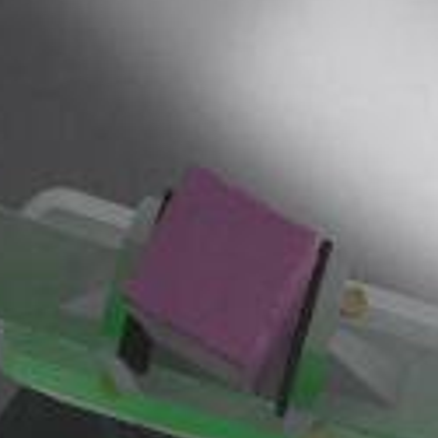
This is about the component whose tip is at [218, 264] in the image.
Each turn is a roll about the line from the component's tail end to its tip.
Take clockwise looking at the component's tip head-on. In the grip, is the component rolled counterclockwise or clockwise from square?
Clockwise
